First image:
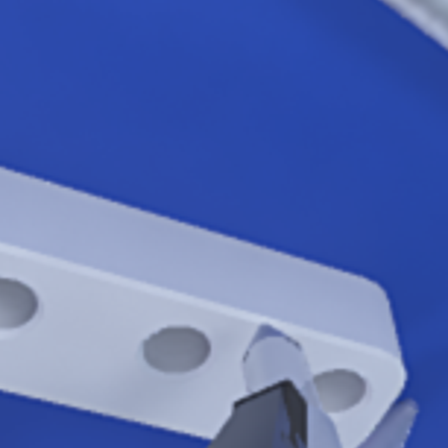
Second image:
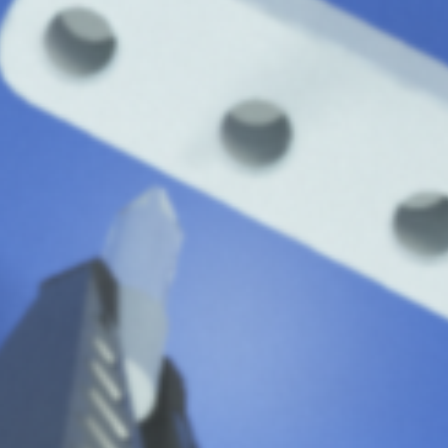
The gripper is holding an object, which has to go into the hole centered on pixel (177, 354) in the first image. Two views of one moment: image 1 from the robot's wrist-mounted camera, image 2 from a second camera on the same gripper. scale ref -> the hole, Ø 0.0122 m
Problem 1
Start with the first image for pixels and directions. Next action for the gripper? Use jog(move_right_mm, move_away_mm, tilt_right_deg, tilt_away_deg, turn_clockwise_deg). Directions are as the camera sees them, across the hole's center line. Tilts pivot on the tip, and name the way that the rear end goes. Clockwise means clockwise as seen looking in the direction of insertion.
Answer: jog(-15.7, 8.8, -5, 10, 0)

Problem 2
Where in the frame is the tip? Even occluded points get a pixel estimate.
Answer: (264, 329)

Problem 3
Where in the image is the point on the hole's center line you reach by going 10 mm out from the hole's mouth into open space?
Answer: (177, 397)

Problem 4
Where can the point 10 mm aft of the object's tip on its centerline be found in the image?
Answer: (274, 364)

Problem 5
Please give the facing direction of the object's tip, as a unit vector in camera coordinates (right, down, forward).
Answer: [-0.21, -0.40, 0.89]

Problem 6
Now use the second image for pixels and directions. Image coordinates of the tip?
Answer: (157, 193)

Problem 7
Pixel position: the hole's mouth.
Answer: (255, 136)

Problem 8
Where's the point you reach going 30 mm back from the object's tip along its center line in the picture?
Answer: (122, 324)

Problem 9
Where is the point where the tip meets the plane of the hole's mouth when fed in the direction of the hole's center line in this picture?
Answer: (159, 181)

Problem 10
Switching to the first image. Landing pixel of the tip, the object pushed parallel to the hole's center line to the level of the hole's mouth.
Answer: (262, 311)
